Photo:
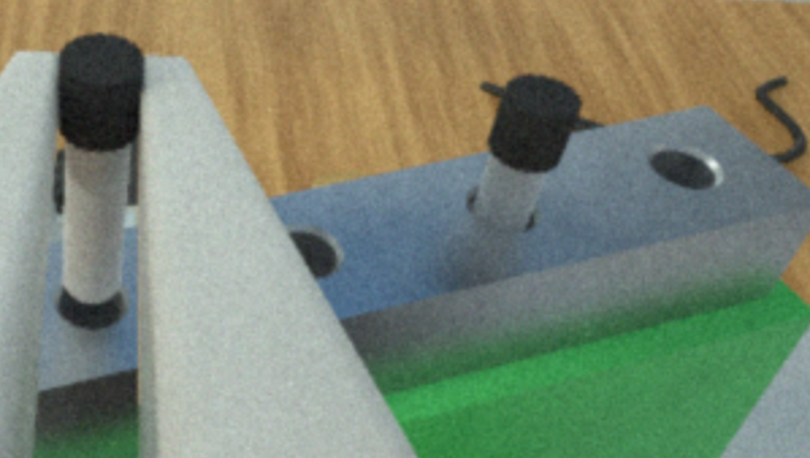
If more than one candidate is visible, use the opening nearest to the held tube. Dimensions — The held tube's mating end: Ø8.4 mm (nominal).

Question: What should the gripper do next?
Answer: It's lined up and straight, so push it straight in.
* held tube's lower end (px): x=91, y=282
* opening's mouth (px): x=91, y=298
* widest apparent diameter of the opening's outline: 66 px
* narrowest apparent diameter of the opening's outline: 51 px
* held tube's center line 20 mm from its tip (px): x=96, y=183
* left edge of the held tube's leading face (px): x=65, y=281
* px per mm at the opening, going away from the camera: 5.3
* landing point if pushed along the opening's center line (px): x=91, y=300
